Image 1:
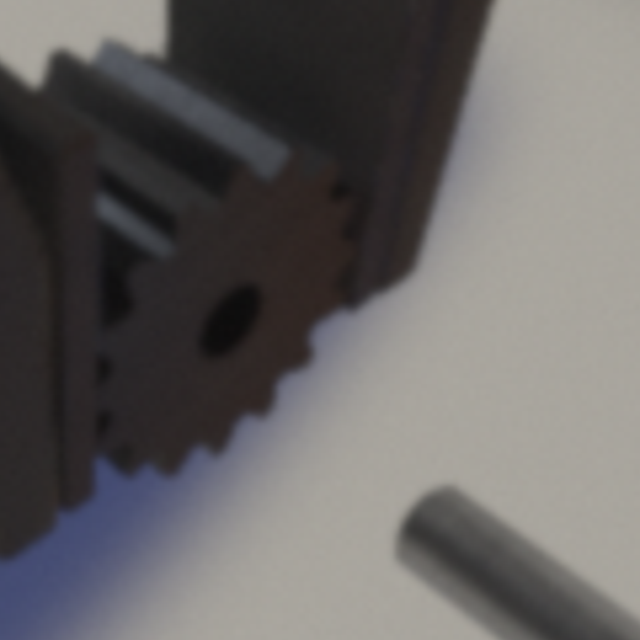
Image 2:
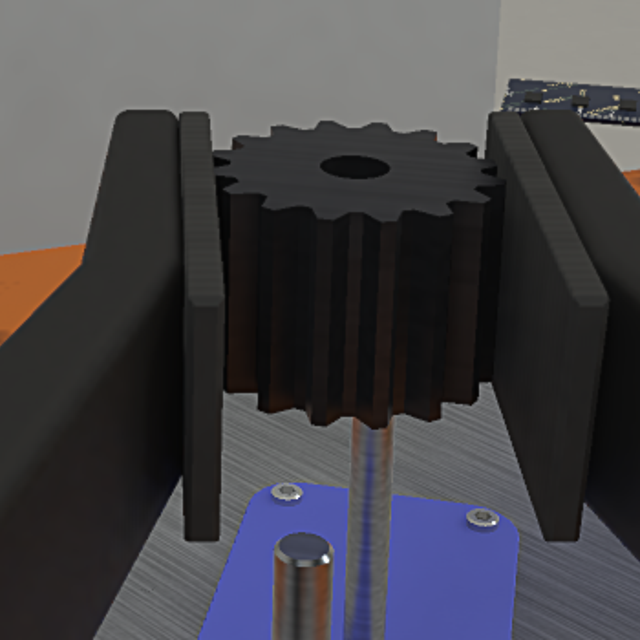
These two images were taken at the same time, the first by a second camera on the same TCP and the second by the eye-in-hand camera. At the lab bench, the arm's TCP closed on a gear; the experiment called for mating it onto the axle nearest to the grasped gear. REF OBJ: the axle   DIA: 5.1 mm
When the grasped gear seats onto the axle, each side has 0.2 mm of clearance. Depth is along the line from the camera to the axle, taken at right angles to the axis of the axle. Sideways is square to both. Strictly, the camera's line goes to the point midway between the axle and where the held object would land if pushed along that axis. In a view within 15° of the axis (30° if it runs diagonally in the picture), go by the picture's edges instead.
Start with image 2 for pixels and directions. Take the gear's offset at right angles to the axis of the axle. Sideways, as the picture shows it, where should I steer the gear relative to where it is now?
Further left
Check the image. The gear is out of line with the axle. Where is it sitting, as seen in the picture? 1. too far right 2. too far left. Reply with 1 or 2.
1
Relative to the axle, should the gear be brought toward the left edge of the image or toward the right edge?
It should be brought toward the left edge.
